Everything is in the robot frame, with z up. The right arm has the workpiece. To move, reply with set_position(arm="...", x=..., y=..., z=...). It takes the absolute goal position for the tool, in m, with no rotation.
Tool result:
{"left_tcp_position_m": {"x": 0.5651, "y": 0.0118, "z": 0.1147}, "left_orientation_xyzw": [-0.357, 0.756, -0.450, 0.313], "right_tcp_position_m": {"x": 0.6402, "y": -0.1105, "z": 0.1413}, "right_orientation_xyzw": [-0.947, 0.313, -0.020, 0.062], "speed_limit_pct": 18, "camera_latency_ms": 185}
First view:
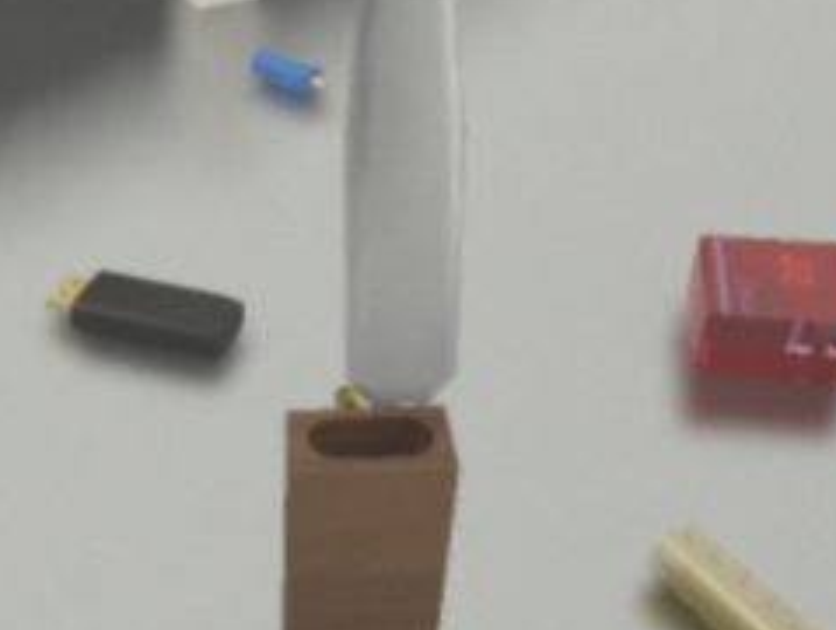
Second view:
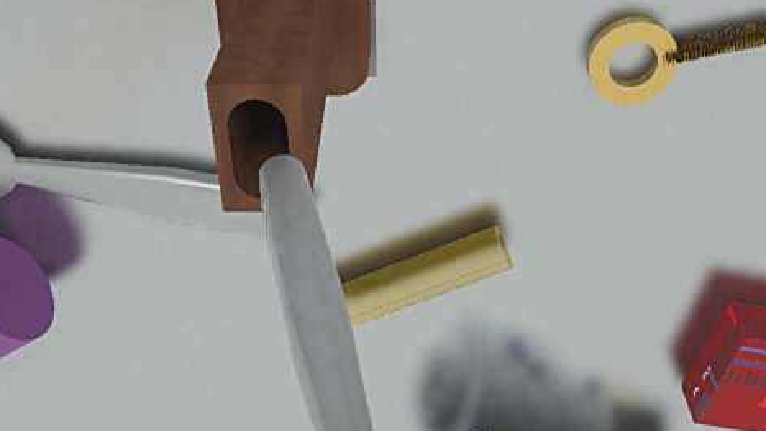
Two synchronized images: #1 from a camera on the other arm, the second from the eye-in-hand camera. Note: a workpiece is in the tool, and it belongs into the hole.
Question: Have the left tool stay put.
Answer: set_position(arm="left", x=0.5651, y=0.0118, z=0.1147)
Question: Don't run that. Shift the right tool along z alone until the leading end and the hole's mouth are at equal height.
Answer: set_position(arm="right", x=0.6402, y=-0.1105, z=0.1371)
